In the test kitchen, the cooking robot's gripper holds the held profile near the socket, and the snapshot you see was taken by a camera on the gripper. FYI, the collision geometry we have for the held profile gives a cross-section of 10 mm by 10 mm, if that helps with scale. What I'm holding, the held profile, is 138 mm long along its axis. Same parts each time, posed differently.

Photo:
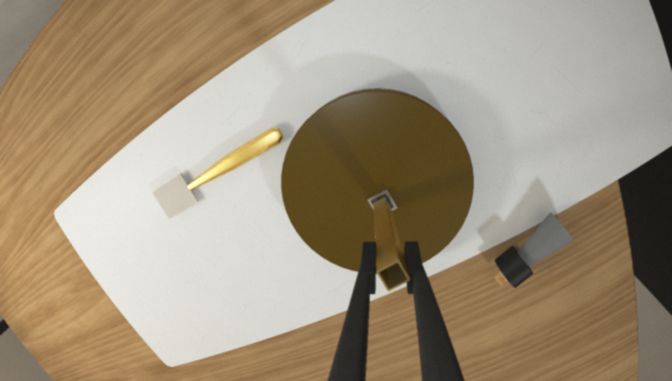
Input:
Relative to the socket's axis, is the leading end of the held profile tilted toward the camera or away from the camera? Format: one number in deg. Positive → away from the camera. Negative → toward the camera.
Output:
11
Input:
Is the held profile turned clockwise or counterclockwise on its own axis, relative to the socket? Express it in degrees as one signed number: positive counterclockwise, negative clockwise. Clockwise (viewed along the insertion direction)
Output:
1
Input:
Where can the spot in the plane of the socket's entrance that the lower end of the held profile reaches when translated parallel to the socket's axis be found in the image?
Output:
(382, 204)

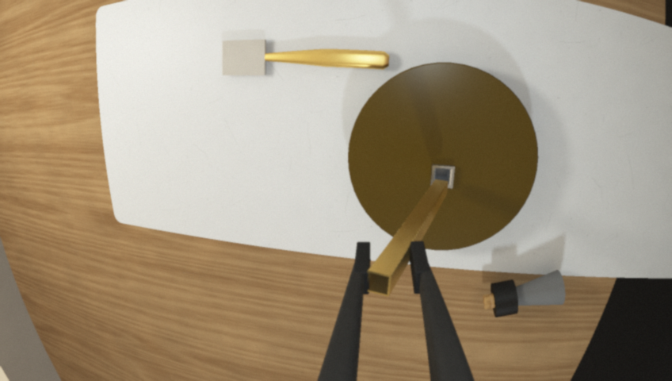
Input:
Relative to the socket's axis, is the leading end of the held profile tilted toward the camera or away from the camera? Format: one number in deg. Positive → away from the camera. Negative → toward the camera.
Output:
6
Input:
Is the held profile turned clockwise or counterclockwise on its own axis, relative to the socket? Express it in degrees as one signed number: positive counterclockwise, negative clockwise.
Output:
0
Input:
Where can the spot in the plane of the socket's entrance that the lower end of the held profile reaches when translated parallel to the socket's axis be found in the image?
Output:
(439, 181)
